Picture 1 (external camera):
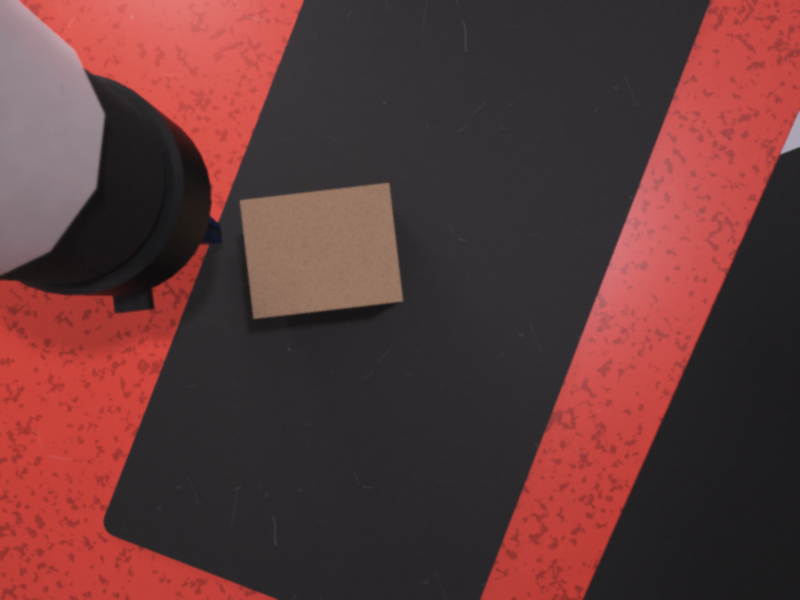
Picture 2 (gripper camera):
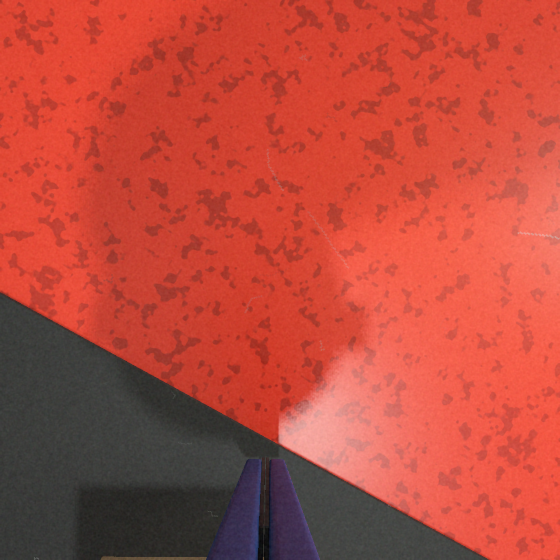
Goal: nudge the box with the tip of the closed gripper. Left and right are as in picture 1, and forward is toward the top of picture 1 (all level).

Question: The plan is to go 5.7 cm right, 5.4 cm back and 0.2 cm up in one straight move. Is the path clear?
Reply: No
